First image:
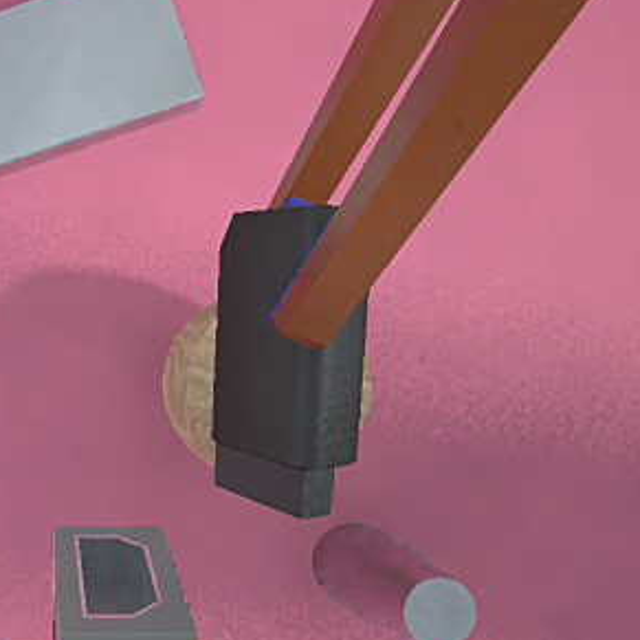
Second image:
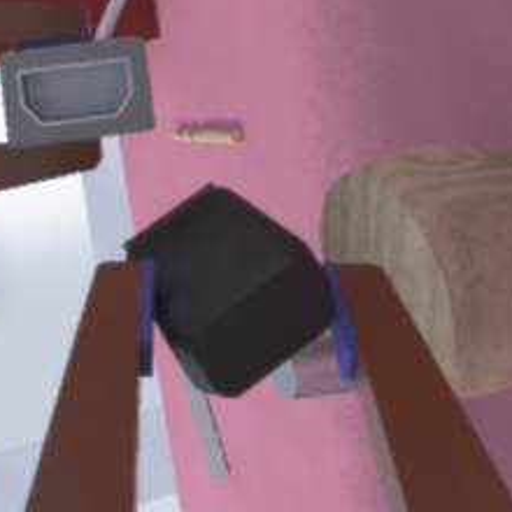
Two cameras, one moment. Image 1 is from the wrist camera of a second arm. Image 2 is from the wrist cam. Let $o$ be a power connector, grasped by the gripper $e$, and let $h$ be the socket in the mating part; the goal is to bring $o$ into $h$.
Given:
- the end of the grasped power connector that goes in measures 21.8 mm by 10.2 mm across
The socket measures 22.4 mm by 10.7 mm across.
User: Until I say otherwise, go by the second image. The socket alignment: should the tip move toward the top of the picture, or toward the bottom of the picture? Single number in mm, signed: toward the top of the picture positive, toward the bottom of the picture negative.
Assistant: 27.8

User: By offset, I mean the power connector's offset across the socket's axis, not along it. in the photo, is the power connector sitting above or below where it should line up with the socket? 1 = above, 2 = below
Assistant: 2

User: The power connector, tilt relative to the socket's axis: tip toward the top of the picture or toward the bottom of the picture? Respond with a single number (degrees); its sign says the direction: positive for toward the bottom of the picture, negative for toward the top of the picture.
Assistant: 0

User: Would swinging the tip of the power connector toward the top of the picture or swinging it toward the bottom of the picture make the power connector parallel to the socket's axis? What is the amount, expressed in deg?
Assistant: 0°

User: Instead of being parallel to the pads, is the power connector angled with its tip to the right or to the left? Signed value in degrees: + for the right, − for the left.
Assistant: -13

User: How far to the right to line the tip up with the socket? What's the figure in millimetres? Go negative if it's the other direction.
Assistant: -21.2

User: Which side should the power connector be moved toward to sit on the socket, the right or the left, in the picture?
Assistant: left

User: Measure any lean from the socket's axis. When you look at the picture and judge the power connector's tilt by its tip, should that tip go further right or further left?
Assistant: The tip should go further right.

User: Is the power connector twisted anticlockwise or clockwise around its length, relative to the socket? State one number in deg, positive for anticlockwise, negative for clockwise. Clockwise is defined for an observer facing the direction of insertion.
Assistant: 26

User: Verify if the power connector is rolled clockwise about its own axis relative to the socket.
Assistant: no
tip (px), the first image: (276, 498)
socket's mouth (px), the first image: (116, 573)
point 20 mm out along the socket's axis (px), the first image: (118, 456)
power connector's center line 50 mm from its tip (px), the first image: (293, 211)
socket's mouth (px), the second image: (76, 92)
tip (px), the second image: (179, 233)
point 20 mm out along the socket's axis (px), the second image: (70, 102)
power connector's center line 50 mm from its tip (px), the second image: (265, 329)
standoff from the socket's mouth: 4.0 mm
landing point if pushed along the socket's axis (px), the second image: (178, 228)
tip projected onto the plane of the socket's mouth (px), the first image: (275, 518)
